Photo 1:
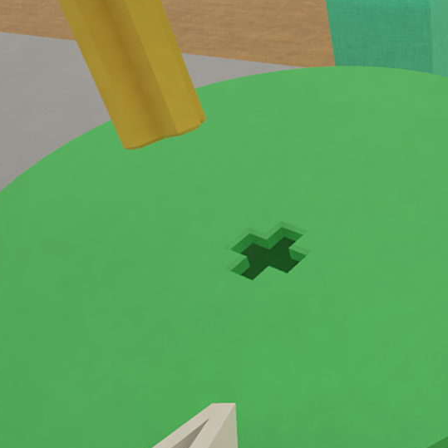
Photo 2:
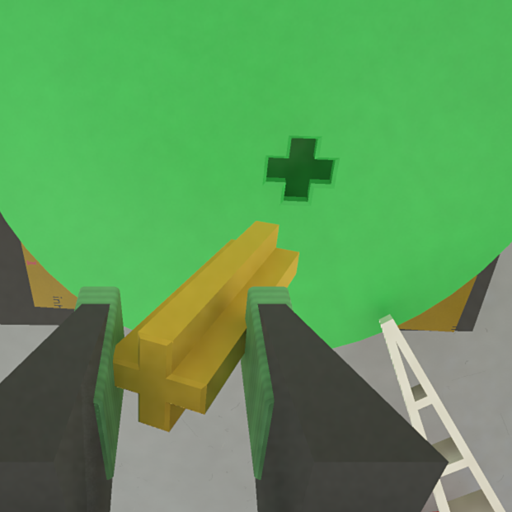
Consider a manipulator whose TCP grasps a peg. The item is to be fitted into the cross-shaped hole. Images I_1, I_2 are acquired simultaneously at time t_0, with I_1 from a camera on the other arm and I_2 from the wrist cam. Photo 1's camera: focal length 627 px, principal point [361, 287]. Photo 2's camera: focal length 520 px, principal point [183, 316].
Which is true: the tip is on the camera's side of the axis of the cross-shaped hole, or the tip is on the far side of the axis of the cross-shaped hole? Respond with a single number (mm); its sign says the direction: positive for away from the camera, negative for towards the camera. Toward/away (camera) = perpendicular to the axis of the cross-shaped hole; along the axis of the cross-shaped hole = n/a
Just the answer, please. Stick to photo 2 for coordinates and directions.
6
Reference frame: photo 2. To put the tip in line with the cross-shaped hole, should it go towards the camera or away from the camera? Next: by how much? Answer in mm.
6 mm towards
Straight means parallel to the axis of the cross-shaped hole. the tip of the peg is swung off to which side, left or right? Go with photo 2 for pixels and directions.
right
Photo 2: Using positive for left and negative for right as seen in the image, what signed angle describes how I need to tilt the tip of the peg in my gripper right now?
16°
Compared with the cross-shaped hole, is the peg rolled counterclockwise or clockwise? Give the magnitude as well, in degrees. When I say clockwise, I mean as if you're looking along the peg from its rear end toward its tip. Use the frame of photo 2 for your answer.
0 degrees
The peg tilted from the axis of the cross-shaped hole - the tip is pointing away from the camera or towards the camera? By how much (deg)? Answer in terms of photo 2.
13 degrees away
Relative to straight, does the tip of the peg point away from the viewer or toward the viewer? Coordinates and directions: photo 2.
away
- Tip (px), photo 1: [167, 136]
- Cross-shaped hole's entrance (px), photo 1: [266, 249]
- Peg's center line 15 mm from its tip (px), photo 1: [138, 66]
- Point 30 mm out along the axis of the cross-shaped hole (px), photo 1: [237, 146]
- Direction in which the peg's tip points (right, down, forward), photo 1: [0.28, 0.88, 0.39]
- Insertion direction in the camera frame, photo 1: [0.12, 0.73, 0.68]
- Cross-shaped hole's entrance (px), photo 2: [300, 172]
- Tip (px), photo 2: [264, 255]
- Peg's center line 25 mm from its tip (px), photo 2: [232, 292]
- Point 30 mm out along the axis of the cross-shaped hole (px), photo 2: [309, 217]
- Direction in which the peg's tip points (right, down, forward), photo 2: [0.41, -0.43, 0.81]
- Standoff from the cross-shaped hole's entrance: 35 mm
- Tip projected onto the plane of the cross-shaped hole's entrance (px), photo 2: [261, 198]
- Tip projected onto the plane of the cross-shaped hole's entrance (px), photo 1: [212, 257]
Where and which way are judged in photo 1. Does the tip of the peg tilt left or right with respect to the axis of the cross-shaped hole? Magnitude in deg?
3 degrees right
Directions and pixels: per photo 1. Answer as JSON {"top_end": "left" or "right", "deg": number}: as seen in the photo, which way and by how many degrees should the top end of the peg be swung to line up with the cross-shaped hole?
{"top_end": "right", "deg": 3}
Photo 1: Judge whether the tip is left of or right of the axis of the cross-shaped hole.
Left
